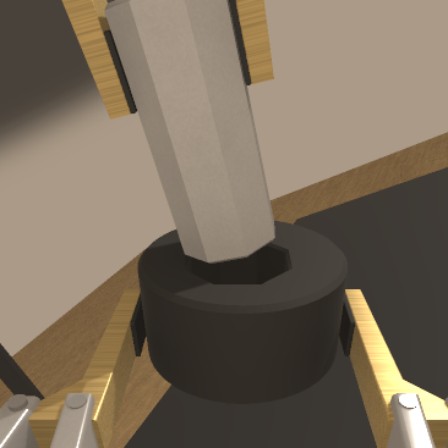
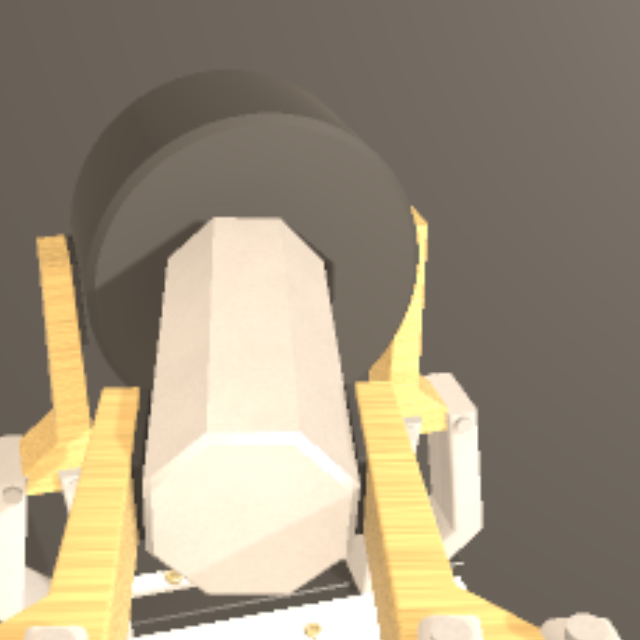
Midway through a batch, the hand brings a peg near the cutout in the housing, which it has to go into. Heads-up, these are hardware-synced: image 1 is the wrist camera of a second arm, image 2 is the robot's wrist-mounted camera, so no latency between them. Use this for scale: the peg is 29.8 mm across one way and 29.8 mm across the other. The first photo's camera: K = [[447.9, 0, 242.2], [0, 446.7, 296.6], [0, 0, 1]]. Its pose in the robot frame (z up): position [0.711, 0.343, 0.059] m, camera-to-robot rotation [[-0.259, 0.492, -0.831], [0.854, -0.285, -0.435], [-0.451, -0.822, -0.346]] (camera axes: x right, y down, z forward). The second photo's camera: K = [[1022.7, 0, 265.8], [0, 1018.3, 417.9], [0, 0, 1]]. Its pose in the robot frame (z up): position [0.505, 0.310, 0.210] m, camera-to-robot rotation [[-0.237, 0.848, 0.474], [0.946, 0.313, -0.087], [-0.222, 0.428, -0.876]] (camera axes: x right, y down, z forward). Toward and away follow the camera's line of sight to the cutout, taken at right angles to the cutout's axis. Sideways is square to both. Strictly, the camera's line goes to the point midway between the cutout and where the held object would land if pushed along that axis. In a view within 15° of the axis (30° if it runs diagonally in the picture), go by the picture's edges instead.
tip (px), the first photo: (231, 240)
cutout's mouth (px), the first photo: (237, 258)
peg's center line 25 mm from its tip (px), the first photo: (212, 168)
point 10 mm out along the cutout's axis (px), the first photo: (237, 230)
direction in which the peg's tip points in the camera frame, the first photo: [0.22, 0.82, 0.53]
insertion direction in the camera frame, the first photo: [0.00, 0.86, 0.51]
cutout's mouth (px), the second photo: (252, 305)
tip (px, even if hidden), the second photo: (245, 285)
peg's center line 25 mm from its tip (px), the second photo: (246, 351)
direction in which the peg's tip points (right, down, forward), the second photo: [-0.03, -0.58, 0.82]
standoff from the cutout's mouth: 3.6 mm
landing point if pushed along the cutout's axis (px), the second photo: (241, 278)
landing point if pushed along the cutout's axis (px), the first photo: (231, 250)

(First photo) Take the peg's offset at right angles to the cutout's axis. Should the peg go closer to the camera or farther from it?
Closer

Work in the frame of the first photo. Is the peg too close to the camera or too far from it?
Too far

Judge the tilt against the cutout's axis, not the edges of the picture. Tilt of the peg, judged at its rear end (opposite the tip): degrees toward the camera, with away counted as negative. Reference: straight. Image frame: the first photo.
2°

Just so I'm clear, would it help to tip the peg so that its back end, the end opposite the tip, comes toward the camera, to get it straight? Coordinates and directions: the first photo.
No

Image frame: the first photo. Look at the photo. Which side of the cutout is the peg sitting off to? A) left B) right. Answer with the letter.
A

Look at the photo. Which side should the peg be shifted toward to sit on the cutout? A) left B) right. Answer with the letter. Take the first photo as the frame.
B

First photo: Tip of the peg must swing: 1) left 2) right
1
